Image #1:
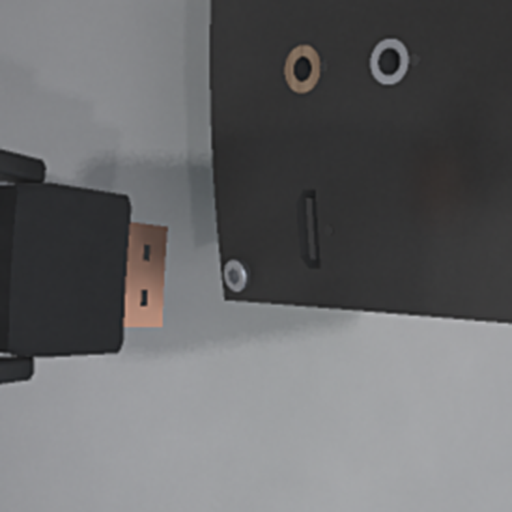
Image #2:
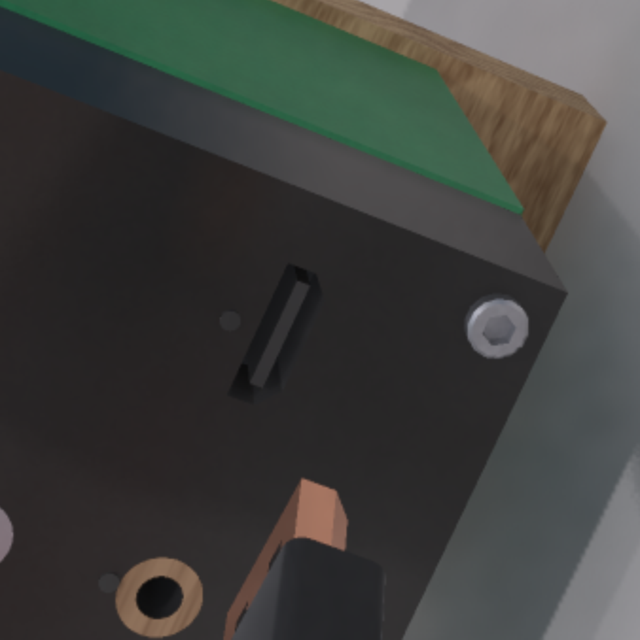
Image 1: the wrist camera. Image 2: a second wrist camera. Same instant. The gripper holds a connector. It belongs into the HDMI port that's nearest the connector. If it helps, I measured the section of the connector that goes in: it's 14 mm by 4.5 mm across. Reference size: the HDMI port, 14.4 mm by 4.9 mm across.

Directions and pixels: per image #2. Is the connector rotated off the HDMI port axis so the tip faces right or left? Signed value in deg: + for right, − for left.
11
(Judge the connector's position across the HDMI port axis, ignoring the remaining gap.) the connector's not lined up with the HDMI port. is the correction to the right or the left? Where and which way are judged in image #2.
to the right
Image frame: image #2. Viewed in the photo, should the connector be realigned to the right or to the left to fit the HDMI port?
Right
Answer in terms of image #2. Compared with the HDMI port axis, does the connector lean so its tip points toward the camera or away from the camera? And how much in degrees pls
toward, 12°
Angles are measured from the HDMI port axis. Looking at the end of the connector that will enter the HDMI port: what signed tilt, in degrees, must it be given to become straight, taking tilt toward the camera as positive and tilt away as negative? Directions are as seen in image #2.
-12°
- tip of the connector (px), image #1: (155, 276)
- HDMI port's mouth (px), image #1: (307, 229)
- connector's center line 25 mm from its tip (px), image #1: (22, 269)
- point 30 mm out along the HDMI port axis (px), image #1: (191, 266)
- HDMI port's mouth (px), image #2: (280, 337)
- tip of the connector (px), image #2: (292, 554)
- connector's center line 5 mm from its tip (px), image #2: (286, 606)
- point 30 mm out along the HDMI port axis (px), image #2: (305, 492)
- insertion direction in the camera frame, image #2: [-0.17, -0.16, 0.97]
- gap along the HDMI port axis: 38.9 mm
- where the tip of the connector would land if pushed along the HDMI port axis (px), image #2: (263, 339)
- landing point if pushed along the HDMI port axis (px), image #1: (313, 225)
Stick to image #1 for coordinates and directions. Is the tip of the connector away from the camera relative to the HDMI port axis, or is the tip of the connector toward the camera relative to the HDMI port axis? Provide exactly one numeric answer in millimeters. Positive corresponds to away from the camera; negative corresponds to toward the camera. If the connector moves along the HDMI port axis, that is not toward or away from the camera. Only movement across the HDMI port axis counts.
-1.6
